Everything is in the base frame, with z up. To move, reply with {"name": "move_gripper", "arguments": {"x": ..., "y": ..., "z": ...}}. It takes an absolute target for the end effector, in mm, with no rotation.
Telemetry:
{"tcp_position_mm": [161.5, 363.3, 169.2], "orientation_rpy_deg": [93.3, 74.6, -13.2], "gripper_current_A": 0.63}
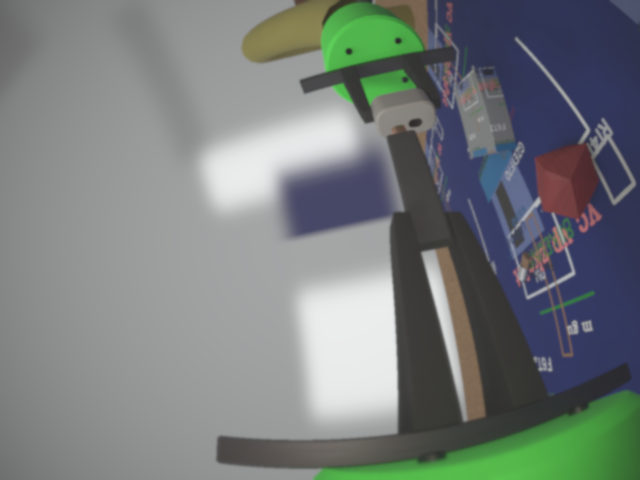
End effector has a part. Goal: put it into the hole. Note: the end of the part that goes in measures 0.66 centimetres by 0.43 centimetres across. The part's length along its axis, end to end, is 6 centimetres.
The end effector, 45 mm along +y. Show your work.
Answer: Now at [161.5, 363.3, 169.2]
Move by [0.0, 45.0, 0.0]
x: 161.5 + 0.0 = 161.5
y: 363.3 + 45.0 = 408.3
z: 169.2 + 0.0 = 169.2
Answer: {"name": "move_gripper", "arguments": {"x": 161.5, "y": 408.3, "z": 169.2}}
